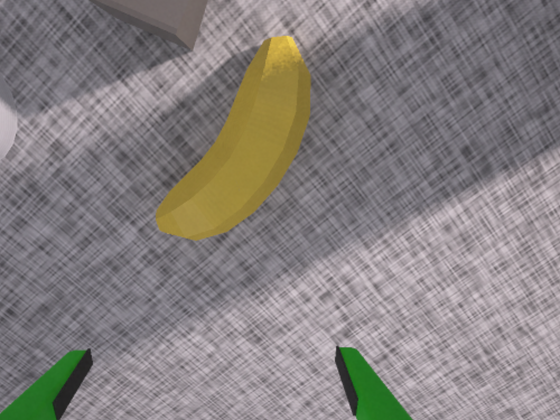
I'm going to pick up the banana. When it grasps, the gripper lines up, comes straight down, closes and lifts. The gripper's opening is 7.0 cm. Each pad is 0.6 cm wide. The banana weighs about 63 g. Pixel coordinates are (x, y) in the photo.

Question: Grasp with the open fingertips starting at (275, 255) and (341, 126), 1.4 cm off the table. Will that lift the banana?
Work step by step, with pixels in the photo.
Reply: Way in: clear.
Between the pads: nothing. They close 1.1 cm to the side of it.
Answer: No
